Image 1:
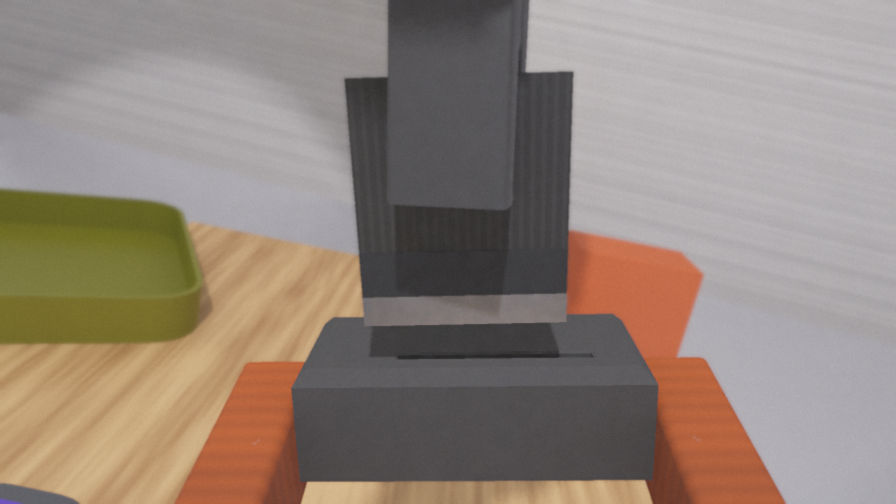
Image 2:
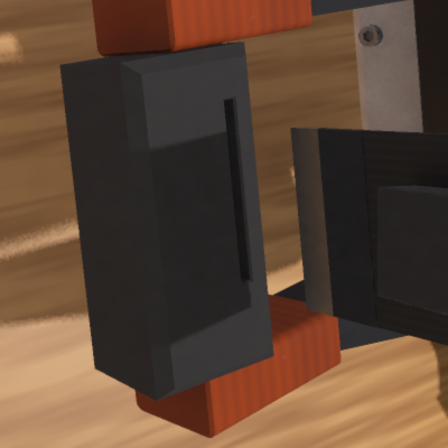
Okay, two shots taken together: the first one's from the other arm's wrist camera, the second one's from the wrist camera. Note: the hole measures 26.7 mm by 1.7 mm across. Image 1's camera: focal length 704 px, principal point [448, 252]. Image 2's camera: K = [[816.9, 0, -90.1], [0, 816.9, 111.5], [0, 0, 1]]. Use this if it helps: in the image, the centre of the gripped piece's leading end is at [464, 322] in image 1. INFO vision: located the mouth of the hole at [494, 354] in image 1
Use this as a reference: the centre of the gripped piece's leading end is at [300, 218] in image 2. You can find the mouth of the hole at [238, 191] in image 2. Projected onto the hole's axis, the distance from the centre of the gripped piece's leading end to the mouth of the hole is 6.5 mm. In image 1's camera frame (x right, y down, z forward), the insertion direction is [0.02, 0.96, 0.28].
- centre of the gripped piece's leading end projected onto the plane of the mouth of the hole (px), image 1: [465, 368]
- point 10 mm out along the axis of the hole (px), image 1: [494, 285]
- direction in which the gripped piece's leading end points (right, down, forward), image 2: [-0.48, -0.02, 0.87]

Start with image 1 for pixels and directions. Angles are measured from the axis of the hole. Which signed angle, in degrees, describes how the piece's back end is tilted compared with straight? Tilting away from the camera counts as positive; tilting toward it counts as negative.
-5.1°

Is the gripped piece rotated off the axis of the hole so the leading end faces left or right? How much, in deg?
right, 0.3 degrees
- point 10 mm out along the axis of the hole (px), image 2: [297, 200]

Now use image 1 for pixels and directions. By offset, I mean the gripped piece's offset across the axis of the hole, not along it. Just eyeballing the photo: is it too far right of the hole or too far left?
It's too far left.

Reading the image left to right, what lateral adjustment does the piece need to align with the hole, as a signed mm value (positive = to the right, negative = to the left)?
+4 mm
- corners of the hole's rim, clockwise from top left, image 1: [398, 353], [591, 351], [593, 356], [396, 358]

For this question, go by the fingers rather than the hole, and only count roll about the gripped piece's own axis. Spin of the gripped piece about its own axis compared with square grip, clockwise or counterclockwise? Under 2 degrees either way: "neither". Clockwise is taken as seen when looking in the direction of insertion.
counterclockwise
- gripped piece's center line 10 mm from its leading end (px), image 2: [371, 229]

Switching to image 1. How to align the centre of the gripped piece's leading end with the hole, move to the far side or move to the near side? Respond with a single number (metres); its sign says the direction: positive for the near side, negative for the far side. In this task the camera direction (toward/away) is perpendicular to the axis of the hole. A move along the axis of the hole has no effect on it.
-0.004
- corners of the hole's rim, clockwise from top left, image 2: [225, 100], [234, 98], [251, 280], [242, 283]
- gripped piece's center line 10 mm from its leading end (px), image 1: [463, 250]
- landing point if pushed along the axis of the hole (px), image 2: [263, 212]
